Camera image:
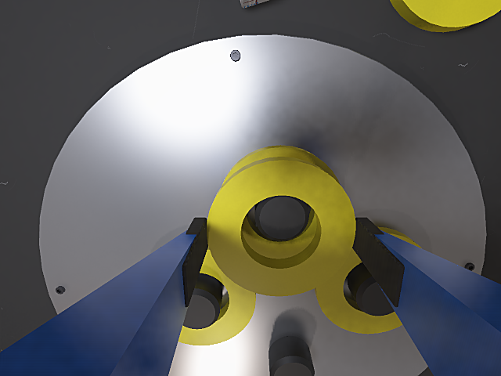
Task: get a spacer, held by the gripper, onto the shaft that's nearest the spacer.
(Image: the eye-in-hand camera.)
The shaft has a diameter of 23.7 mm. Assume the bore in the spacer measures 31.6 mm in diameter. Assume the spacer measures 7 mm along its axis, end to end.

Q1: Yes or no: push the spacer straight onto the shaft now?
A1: Yes. It's lined up and straight, so push it straight on.
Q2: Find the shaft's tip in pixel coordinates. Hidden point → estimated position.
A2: (282, 218)
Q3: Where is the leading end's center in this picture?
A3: (279, 225)
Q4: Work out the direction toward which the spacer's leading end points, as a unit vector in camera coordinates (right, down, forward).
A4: [0.00, -0.27, 0.96]
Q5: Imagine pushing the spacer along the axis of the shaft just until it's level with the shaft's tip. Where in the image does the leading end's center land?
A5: (278, 222)
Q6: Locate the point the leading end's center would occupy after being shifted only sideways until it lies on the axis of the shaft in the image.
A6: (283, 221)
